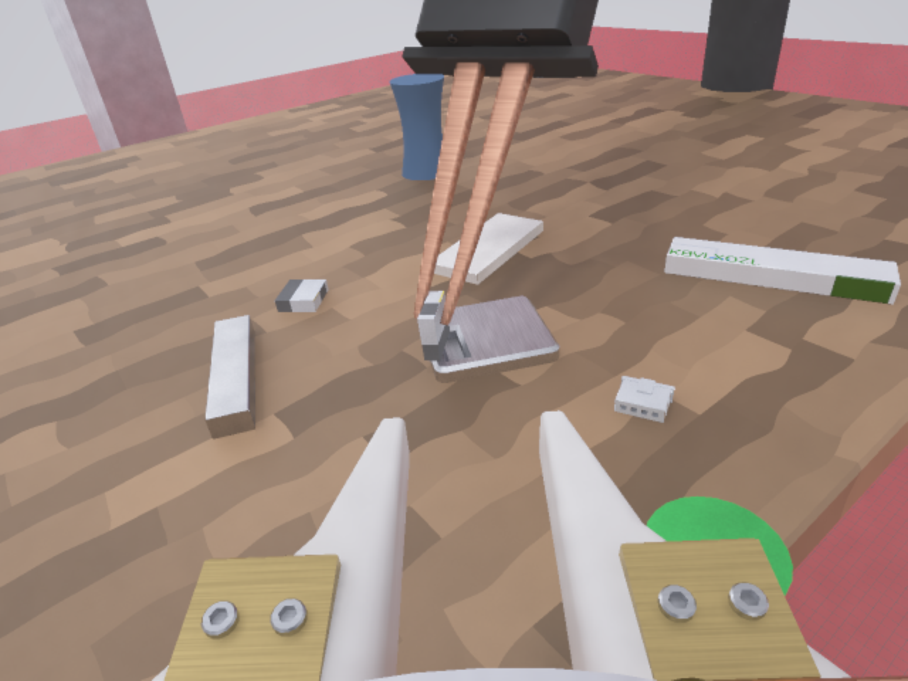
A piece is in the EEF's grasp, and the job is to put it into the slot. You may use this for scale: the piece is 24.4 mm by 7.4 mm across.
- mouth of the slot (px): [452, 342]
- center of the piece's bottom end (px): [437, 345]
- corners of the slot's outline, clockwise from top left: [439, 330], [455, 327], [466, 355], [449, 358]
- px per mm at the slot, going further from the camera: 1.2
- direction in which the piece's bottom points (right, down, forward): [0.11, 0.83, 0.55]
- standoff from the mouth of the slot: 1.0 mm
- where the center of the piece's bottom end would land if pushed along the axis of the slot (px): [437, 347]
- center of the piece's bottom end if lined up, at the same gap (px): [452, 340]
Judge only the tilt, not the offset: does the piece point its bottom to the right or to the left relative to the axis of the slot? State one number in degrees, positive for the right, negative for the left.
+2
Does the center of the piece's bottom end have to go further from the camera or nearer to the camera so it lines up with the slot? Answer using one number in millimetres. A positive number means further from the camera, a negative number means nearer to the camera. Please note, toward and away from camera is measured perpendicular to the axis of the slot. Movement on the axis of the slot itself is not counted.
+3.1
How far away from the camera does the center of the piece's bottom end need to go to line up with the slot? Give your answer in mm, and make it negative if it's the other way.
+3.1
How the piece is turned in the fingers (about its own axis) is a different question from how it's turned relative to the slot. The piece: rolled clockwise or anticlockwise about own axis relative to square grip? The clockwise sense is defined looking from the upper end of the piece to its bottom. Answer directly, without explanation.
anticlockwise
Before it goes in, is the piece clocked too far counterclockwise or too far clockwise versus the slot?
clockwise
